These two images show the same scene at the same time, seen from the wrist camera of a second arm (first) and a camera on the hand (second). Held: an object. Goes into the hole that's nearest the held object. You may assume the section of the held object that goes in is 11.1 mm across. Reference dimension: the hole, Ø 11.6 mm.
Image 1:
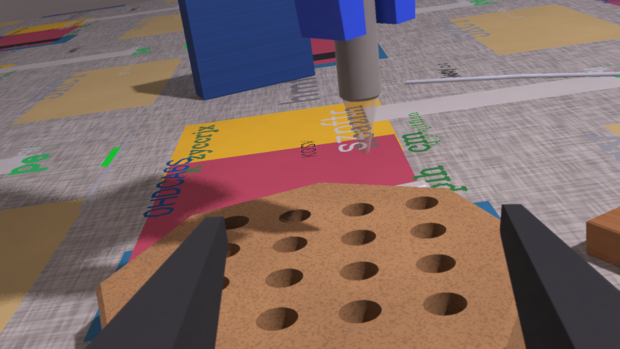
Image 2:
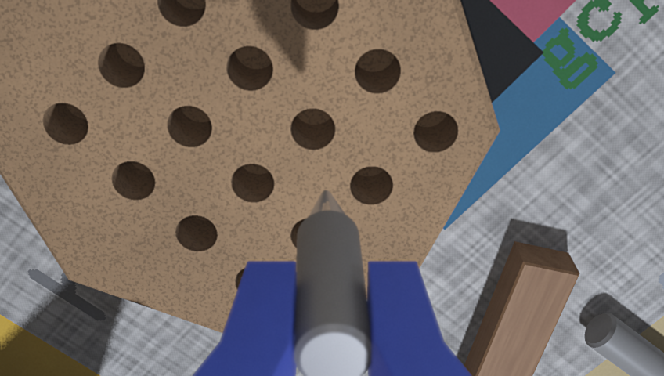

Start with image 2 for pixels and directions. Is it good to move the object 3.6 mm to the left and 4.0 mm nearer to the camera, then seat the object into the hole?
Yes. It's already straight, so go ahead.
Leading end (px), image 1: [365, 152]
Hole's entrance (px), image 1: [358, 237]
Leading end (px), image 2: [326, 194]
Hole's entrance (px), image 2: [313, 129]
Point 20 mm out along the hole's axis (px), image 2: [311, 161]
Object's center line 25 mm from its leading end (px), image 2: [328, 254]
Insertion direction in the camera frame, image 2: [0.00, -0.45, 0.89]
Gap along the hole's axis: 28.7 mm
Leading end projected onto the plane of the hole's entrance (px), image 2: [326, 144]
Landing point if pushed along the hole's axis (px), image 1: [375, 236]
